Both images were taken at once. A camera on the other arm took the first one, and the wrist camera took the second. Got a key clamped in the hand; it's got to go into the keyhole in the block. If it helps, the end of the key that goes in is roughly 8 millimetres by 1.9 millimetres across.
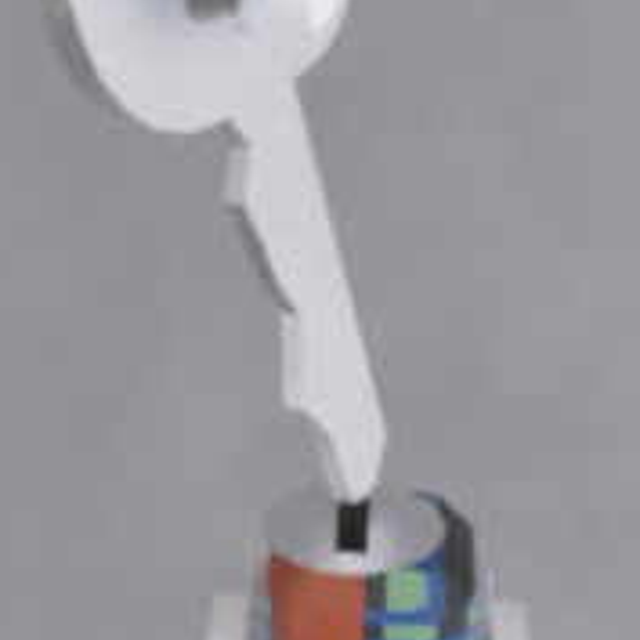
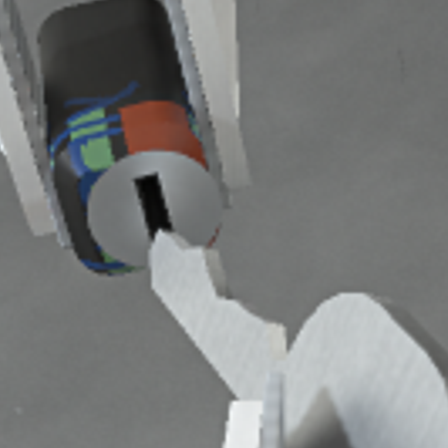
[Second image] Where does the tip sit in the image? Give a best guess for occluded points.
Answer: [162, 241]

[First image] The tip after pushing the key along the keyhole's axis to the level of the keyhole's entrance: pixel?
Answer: [354, 506]

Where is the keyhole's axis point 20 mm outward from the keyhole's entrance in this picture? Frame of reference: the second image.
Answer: [175, 314]

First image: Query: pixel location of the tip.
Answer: [354, 492]

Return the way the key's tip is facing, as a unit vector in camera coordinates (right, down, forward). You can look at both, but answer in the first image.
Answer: [0.23, 0.84, 0.49]

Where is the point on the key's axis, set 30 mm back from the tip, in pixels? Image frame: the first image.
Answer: [251, 121]

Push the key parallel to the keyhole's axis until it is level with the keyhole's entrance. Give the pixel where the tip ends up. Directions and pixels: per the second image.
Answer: [161, 235]

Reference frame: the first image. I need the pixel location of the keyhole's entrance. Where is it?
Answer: [352, 525]

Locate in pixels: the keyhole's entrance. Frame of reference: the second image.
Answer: [155, 210]

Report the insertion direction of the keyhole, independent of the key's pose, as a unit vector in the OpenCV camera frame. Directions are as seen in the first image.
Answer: [-0.04, 0.86, 0.52]

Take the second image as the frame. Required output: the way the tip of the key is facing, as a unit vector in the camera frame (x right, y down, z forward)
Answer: [-0.44, -0.50, 0.75]

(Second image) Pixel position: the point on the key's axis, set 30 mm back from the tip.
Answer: [278, 383]

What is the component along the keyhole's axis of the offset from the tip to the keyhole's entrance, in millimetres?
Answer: 1.2 mm

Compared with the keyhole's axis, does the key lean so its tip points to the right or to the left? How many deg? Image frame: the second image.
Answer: left, 15°

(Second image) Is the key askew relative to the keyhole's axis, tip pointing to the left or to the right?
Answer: left

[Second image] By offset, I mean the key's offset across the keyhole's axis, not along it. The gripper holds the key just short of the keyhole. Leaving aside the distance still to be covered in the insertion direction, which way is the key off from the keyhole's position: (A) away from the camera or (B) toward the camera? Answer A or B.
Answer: A

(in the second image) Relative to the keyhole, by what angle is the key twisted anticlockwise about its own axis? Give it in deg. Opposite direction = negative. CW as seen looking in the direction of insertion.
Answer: -36

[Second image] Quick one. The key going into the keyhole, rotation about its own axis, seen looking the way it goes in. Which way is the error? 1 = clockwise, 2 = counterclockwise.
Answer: 1
